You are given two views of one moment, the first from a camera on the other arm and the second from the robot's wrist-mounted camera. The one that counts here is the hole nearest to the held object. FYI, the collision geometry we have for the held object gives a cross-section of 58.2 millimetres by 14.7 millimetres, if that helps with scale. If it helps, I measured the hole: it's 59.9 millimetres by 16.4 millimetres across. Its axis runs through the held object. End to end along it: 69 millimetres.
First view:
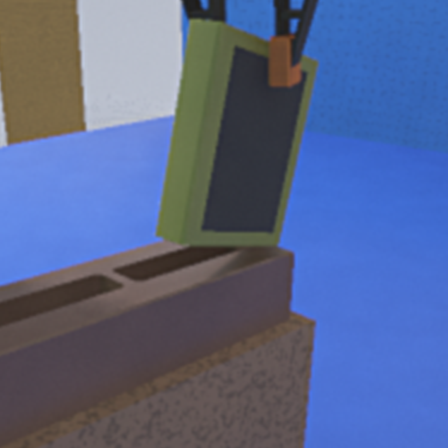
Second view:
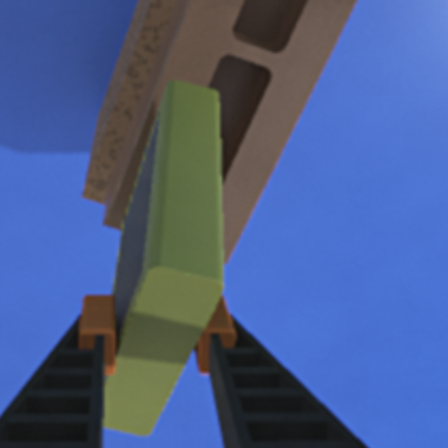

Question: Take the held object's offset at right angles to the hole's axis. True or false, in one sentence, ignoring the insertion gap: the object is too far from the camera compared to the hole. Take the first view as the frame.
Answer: False, it is not too far from the camera.
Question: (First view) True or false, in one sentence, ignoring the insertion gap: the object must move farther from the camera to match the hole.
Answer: True, it must move farther from the camera.
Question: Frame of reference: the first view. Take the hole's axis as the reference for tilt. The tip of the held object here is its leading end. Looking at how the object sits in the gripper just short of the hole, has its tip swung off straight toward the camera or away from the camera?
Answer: Its tip has swung 10° toward the camera.
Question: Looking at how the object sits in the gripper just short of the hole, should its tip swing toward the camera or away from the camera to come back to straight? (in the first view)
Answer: Its tip should swing 10° away from the camera.
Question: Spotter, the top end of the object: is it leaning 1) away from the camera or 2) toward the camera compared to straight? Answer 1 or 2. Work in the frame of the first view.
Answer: 1
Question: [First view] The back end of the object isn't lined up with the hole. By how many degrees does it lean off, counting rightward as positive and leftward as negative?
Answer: +10°
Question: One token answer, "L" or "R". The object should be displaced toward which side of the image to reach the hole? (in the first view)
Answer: L
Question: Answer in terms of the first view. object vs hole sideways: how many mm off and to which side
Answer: 12.7 mm, right
